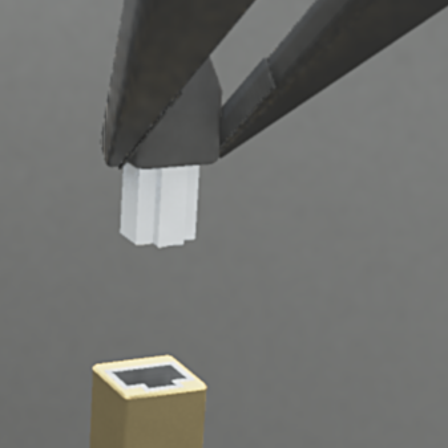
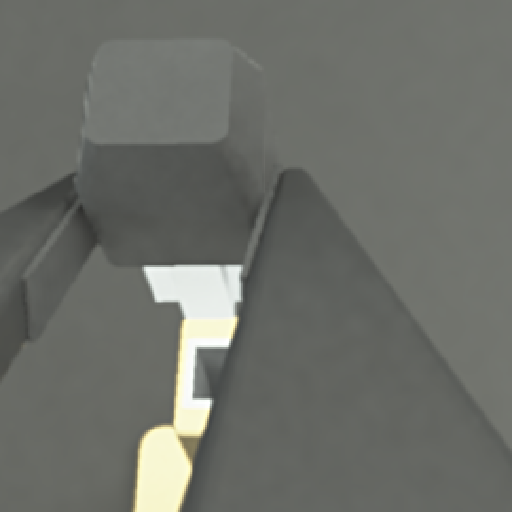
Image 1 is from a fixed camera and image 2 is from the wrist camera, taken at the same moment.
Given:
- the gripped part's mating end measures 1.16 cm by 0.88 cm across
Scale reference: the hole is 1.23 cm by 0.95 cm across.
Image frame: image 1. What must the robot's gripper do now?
It's lined up and straight, so slide it straight in.
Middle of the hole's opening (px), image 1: (149, 375)
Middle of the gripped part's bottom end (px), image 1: (157, 237)
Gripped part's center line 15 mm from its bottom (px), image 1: (161, 156)
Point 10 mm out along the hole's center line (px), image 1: (151, 324)
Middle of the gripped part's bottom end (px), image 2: (213, 273)
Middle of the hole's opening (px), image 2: (242, 372)
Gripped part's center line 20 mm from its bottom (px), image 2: (185, 176)
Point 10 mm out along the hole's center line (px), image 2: (233, 338)
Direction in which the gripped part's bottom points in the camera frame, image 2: [0.01, 0.50, 0.86]
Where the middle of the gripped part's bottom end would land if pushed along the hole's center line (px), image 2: (242, 374)
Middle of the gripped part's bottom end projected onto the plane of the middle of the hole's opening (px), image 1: (150, 375)
